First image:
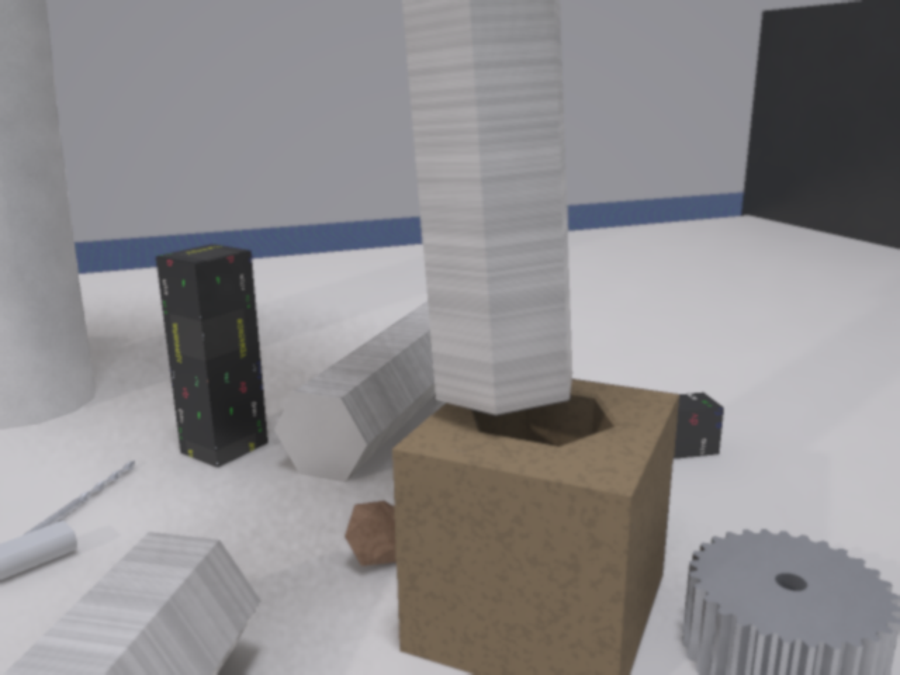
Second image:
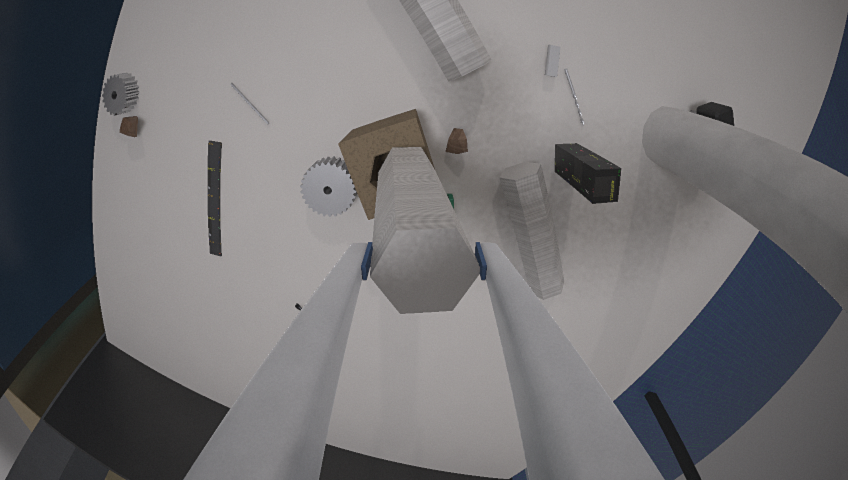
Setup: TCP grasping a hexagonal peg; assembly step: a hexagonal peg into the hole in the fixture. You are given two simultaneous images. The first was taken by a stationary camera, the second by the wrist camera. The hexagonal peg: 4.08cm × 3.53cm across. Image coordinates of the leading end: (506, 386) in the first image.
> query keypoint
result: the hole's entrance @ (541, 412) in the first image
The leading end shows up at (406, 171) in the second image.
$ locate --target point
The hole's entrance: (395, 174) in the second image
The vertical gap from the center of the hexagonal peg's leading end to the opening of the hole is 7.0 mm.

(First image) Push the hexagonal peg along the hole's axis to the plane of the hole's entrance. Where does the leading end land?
(505, 409)
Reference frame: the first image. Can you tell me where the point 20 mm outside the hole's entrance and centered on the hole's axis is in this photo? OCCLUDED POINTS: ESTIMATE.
(542, 343)
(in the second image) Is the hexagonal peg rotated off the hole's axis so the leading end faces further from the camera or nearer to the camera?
further
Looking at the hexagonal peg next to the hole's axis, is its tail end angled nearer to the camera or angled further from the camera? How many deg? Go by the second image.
nearer, 2°
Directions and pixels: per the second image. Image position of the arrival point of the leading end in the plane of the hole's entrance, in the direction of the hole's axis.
(407, 168)
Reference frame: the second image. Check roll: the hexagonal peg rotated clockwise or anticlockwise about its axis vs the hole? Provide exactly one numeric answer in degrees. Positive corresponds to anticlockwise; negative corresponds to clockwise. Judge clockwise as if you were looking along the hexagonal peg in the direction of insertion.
-17
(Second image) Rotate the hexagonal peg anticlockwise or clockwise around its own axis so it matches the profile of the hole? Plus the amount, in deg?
anticlockwise, 17°
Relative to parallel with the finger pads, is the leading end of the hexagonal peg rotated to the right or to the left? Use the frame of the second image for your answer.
left
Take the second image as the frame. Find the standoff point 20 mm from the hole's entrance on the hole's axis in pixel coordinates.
(394, 183)
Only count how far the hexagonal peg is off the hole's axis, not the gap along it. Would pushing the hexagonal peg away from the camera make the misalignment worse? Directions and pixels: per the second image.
No
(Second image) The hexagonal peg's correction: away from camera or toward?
Away from the camera.
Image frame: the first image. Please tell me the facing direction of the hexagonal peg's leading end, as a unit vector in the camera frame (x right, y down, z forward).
[0.08, 0.96, 0.28]
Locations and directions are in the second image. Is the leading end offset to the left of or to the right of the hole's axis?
right
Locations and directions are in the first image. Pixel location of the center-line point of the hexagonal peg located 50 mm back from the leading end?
(495, 204)
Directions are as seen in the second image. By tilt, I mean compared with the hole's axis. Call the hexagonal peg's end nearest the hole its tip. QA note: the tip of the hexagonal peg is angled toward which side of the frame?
Left
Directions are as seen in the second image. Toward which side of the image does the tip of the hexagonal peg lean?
Left
